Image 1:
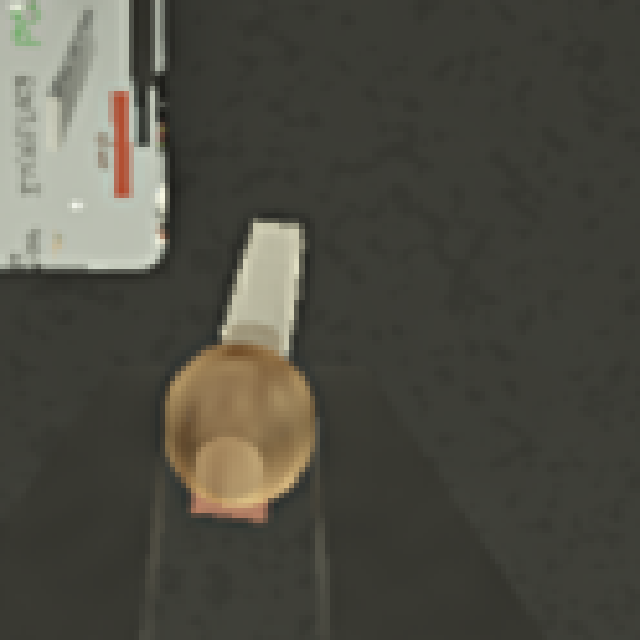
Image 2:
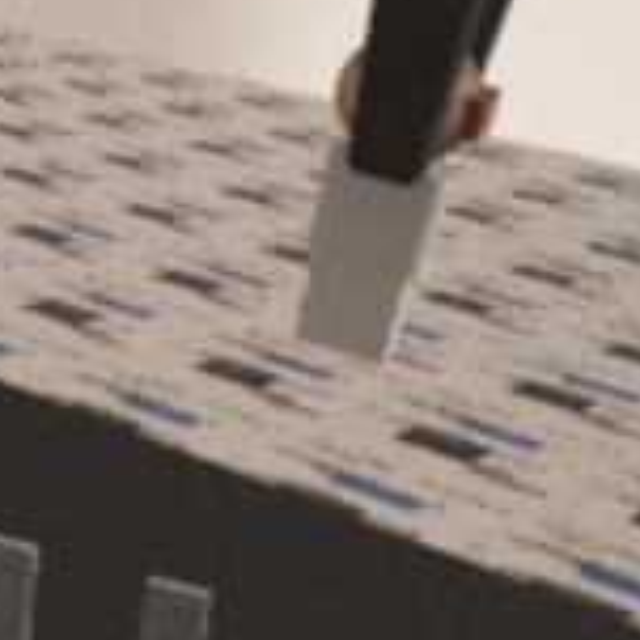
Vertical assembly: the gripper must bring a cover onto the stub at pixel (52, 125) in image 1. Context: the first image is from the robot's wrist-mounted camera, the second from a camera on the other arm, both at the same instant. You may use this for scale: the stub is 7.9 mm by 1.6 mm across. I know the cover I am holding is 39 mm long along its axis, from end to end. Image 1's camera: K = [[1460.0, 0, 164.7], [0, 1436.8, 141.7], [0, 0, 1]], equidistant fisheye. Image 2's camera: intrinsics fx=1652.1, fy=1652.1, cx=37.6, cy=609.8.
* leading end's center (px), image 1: (273, 268)
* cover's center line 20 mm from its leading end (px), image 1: (253, 360)
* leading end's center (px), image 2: (343, 344)
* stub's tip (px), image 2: (179, 586)
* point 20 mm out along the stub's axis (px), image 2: (202, 432)
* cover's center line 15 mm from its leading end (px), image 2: (372, 233)
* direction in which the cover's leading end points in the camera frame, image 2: [-0.13, 0.81, 0.57]
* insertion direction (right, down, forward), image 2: [-0.10, 0.89, 0.45]
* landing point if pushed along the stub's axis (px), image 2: (309, 525)
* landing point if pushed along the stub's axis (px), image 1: (270, 191)

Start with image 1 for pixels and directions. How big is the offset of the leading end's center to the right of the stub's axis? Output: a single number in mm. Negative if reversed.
29.4

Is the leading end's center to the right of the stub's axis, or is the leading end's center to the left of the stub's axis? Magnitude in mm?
29.4 mm right

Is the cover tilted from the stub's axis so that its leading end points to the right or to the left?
right

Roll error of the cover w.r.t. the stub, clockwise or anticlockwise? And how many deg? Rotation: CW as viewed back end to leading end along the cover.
4 deg clockwise

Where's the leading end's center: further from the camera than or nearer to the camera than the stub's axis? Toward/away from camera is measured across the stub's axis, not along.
further

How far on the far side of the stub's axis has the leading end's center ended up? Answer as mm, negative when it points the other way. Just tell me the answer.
4.5

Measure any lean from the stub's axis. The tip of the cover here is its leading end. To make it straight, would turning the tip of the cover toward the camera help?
No

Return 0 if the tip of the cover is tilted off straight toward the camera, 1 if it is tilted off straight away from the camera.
0

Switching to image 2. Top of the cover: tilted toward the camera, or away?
Toward

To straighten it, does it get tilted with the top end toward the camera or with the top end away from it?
Top away
